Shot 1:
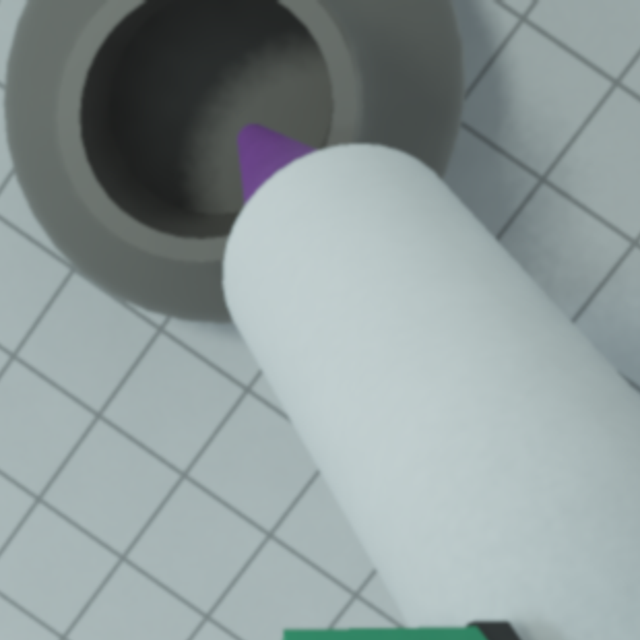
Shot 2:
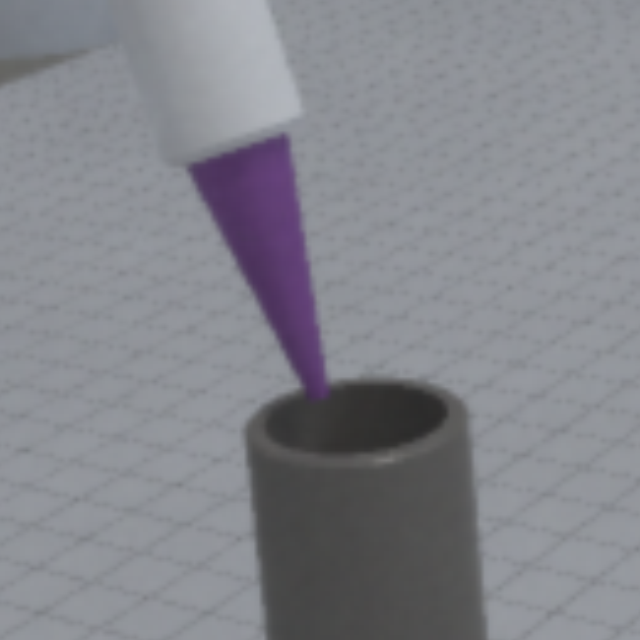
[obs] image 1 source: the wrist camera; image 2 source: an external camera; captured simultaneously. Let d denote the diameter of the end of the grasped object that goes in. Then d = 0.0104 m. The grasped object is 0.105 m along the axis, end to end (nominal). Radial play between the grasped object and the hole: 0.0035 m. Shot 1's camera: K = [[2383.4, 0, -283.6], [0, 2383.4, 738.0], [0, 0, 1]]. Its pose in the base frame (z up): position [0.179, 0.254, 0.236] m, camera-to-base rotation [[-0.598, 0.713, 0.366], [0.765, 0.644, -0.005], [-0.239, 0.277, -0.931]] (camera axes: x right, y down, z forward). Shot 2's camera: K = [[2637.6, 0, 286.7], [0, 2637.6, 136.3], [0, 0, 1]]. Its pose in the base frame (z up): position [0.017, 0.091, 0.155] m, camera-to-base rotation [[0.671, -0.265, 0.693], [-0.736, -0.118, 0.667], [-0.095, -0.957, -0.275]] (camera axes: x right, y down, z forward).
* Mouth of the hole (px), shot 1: (204, 112)
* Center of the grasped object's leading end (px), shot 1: (252, 138)
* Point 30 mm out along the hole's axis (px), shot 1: (179, 128)
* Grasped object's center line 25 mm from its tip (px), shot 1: (338, 256)
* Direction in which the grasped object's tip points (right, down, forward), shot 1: [-0.01, -0.50, 0.86]
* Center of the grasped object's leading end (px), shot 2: (319, 397)
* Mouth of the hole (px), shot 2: (355, 417)
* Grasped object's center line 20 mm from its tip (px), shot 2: (253, 199)
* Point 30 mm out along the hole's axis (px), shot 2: (327, 115)
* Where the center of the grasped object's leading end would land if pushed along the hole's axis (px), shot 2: (321, 413)
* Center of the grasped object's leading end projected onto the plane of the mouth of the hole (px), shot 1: (253, 137)
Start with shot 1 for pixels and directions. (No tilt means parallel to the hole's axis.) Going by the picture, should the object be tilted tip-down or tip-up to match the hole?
tip-down
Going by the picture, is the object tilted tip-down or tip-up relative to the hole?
tip-up
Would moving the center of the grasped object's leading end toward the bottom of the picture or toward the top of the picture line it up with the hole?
Up
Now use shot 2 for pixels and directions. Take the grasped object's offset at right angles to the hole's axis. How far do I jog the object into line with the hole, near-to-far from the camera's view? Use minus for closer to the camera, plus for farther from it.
-2 mm
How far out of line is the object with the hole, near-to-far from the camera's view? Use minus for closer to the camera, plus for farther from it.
+2 mm
